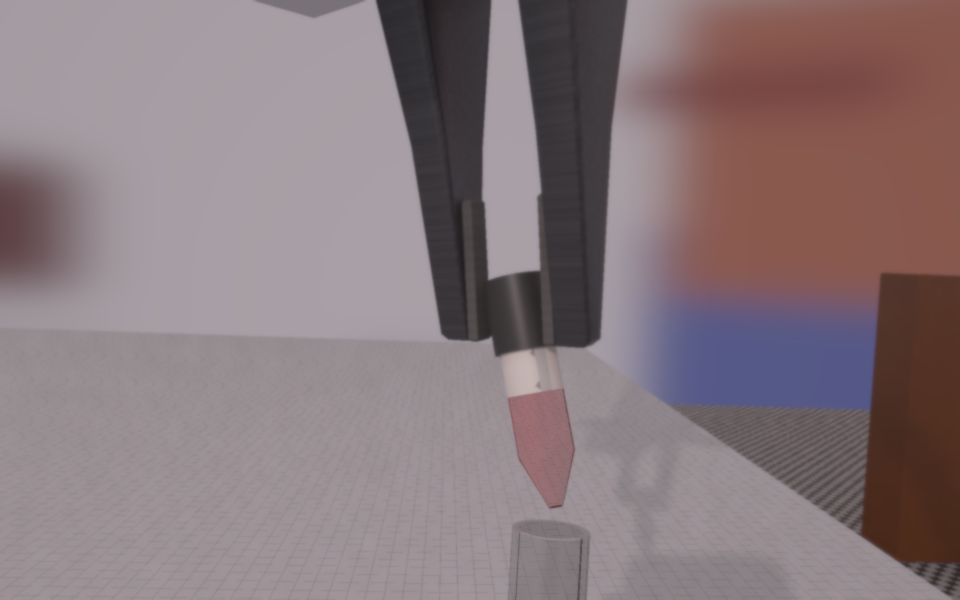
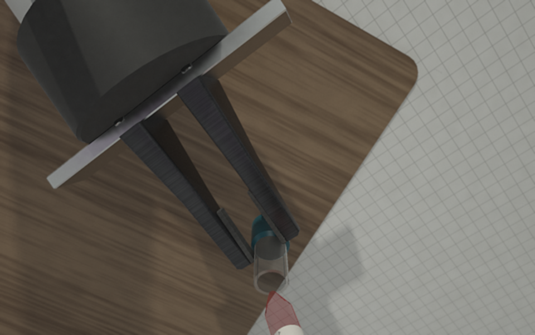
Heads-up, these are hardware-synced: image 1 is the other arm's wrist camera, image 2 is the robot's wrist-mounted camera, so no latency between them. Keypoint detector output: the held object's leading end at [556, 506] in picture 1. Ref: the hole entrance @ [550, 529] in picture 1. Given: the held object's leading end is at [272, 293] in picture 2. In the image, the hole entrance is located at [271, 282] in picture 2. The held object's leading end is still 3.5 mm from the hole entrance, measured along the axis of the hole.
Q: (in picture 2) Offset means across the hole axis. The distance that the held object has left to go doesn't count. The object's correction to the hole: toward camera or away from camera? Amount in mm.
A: Toward camera, 1.7 mm.
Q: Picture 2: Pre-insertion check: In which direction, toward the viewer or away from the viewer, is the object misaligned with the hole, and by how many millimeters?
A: Away from the viewer, 1.7 mm
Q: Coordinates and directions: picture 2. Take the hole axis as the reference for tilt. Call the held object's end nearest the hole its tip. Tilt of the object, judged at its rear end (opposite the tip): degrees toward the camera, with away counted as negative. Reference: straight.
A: 4°
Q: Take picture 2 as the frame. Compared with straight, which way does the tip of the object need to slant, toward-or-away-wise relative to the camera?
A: Toward the camera
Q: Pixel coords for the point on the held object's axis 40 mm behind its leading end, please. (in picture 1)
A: [515, 281]
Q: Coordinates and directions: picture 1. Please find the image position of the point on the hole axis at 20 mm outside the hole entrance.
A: [557, 411]
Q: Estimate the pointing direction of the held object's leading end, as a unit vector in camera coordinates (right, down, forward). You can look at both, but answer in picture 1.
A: [0.17, 0.97, -0.15]
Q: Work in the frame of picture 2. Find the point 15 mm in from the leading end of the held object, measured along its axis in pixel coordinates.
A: [283, 325]
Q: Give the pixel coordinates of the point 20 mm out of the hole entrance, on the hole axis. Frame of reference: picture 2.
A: [272, 328]
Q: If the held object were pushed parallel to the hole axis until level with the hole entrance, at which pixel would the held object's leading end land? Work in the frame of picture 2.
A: [271, 285]
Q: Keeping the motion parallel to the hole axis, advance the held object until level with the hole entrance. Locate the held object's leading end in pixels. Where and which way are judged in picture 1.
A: [554, 527]
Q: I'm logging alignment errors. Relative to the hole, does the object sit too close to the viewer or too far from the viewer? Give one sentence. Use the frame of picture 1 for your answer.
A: It sits too far from the viewer.
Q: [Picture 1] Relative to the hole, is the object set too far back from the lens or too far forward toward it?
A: Too far back from the lens, 1.6 mm.
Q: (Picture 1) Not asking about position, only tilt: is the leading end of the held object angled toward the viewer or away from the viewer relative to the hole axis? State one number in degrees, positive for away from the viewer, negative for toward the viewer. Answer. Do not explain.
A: -3
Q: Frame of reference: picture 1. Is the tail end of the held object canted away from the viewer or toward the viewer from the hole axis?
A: away
